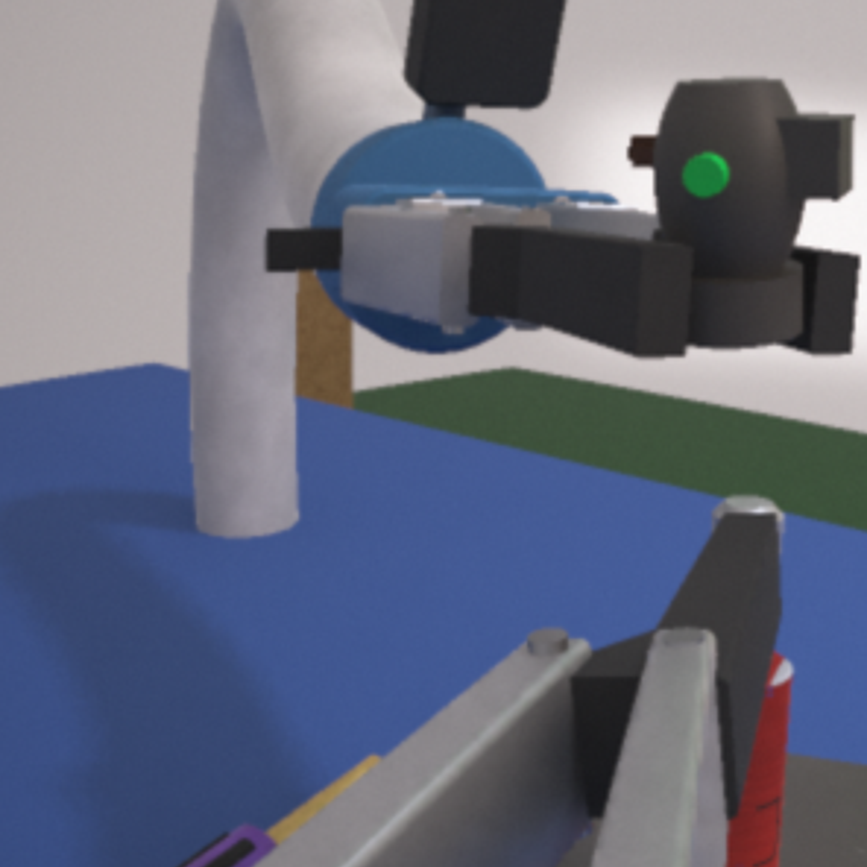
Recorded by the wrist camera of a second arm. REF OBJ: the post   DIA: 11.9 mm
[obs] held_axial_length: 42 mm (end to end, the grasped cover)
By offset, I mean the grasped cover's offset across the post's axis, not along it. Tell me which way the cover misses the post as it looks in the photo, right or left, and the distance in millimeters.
Left, 4.7 millimeters
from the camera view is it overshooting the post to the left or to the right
to the left
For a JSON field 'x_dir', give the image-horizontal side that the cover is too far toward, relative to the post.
left
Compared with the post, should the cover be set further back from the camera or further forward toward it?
Further forward
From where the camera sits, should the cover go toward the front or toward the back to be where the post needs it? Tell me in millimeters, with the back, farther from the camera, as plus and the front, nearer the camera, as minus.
-8.3 mm
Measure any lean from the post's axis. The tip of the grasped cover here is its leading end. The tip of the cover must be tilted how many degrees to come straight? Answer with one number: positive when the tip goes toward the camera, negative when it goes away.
+8.2°
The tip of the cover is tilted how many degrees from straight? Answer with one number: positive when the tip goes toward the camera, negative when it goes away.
-8.2°
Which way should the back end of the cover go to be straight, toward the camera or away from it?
Away from the camera, by 8.2°.
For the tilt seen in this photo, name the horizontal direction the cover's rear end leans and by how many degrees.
Left, 5.0°
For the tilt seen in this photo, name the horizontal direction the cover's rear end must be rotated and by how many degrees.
Right, 5.0°
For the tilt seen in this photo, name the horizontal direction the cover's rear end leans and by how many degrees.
Left, 5.0°
